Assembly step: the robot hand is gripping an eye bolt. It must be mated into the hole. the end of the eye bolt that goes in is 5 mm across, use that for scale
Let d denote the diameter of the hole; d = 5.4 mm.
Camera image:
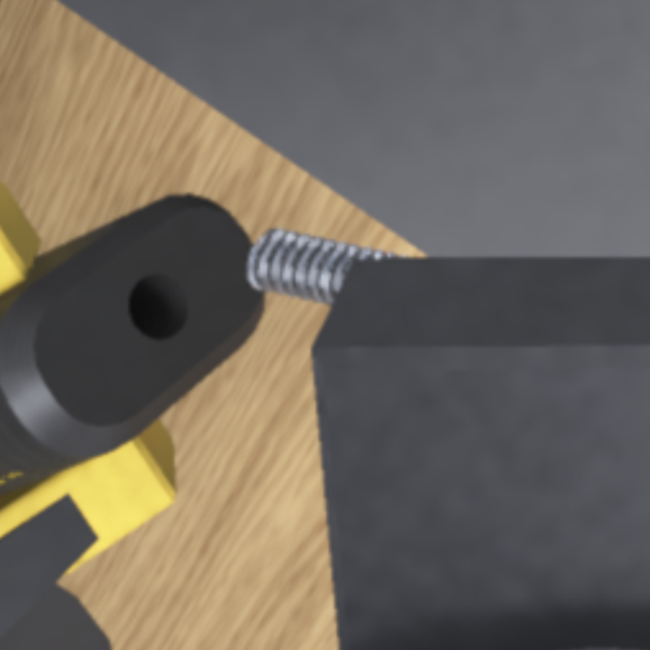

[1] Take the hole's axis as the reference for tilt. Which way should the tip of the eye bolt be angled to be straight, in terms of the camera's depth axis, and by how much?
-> Away from the camera, 8.9°
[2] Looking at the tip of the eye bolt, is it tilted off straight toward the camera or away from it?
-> Toward
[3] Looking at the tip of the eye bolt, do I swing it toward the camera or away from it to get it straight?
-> Away
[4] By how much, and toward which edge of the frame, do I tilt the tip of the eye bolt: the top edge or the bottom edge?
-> 31.0° toward the bottom edge
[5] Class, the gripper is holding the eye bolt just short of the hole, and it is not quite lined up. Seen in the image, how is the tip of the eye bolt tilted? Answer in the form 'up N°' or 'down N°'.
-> up 31.0°
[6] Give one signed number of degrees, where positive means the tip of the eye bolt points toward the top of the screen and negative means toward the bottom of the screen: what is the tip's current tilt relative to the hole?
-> 31.0
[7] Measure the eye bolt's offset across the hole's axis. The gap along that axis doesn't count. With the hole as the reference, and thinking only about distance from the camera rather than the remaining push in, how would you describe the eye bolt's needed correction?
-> Closer to the camera
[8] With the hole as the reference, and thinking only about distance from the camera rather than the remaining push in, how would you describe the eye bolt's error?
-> Further from the camera than the target
